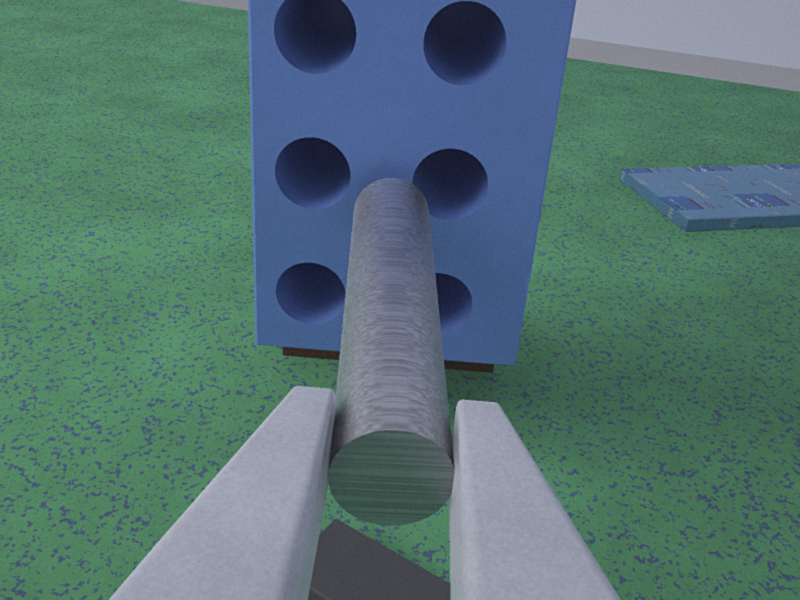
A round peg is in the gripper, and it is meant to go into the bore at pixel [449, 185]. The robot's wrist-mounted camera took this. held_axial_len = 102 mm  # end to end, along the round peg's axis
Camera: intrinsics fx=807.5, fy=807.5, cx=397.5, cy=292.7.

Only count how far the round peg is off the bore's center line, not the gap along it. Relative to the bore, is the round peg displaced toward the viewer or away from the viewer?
Away from the viewer
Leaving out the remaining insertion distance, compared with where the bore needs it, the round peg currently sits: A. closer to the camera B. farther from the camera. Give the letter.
B
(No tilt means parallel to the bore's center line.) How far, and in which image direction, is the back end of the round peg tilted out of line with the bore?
3° to the right
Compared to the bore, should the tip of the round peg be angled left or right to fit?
Right.
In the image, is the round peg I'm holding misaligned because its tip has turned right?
No
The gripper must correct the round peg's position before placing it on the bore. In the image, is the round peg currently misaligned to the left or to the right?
To the left
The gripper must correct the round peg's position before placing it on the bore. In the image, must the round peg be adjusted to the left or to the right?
To the right
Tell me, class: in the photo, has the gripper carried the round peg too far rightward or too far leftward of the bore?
It has carried it too far leftward.
